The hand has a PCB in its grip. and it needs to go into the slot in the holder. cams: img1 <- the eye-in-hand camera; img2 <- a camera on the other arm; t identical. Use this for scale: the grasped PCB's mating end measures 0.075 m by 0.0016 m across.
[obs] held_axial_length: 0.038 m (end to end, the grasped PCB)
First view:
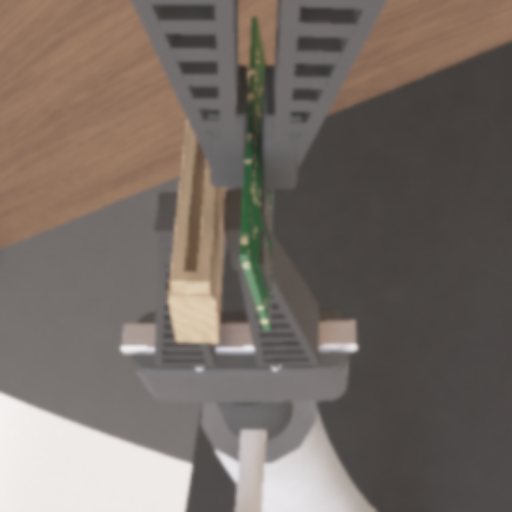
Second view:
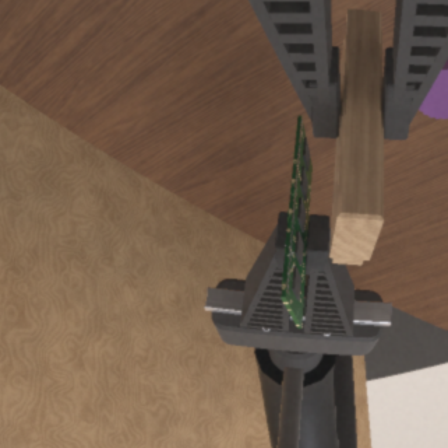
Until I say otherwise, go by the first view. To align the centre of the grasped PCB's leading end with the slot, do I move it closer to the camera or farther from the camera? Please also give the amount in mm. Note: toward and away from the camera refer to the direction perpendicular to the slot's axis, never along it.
18.5 mm farther
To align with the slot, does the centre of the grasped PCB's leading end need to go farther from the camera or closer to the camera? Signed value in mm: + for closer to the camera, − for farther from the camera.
-18.5
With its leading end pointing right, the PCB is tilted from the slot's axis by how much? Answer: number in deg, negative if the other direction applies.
9
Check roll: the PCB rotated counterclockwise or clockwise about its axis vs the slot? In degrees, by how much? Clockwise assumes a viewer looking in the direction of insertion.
1° clockwise
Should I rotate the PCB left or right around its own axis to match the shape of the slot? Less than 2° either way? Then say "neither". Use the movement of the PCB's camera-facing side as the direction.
neither
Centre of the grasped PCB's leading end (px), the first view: (270, 207)
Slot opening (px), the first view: (200, 156)
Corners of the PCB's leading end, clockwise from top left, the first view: (269, 111), (274, 111), (270, 325), (264, 325)
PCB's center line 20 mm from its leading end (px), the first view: (260, 163)
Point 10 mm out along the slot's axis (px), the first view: (199, 135)
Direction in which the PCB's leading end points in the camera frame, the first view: [0.17, 0.62, 0.77]
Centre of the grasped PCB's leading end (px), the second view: (291, 197)
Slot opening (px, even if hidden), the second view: (350, 160)
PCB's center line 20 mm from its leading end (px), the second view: (299, 223)
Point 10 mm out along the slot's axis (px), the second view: (348, 174)
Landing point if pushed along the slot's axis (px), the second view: (291, 197)
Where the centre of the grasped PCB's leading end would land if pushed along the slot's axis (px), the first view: (270, 208)
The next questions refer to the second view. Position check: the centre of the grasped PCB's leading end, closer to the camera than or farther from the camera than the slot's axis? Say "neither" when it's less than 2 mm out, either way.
Closer
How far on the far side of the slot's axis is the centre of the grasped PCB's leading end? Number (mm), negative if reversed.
-18.4
